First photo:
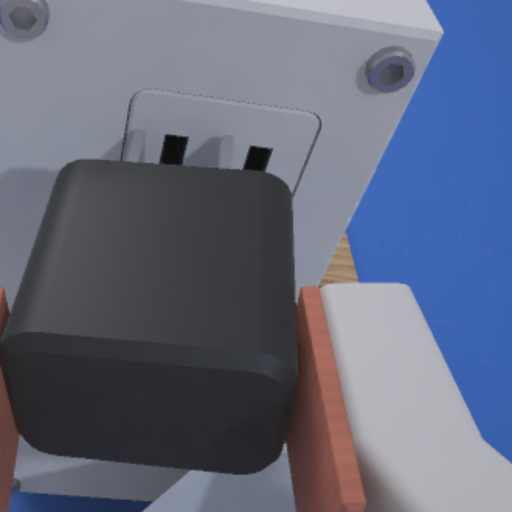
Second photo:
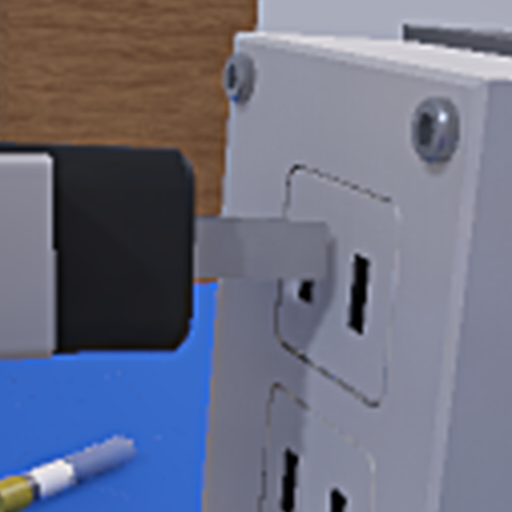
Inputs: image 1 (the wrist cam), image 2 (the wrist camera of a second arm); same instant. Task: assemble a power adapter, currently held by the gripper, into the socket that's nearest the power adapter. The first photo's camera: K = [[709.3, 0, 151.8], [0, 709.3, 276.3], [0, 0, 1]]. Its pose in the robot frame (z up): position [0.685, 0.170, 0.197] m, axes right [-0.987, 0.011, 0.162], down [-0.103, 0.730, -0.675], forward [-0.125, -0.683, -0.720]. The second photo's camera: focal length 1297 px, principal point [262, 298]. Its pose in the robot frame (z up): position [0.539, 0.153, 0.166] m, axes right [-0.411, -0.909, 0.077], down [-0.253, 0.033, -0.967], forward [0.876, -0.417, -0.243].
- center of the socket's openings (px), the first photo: [213, 163]
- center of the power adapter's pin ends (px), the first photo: [183, 148]
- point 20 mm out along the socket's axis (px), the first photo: [222, 258]
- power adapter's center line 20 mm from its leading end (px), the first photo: [170, 241]
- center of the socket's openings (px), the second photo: [332, 280]
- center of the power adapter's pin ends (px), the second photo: [306, 247]
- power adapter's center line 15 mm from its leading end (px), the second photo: [180, 245]
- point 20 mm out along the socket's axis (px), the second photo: [164, 284]
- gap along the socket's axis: 1.0 mm
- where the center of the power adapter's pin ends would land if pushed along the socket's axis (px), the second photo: [314, 247]
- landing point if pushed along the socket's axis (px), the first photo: [183, 144]

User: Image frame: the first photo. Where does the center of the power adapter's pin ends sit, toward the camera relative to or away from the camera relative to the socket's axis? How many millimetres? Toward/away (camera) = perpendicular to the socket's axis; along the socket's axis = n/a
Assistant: 3.9 mm toward

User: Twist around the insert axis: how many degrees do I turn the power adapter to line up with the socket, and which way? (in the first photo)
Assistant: 9°, clockwise

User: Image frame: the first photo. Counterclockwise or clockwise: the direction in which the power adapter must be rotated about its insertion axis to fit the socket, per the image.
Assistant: clockwise

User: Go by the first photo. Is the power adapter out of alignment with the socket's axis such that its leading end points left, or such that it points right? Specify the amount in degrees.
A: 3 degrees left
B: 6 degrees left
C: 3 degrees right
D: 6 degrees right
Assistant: D

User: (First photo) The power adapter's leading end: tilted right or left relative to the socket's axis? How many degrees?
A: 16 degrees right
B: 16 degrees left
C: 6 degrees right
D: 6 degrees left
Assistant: C

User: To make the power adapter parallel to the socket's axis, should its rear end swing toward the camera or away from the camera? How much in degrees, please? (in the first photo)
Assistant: 2 degrees away

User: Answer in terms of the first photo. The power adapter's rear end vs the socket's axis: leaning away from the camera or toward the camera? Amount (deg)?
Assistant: 2 degrees toward

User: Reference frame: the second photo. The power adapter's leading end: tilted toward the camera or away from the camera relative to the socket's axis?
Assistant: toward

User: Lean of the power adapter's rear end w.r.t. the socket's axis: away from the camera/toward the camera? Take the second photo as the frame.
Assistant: away
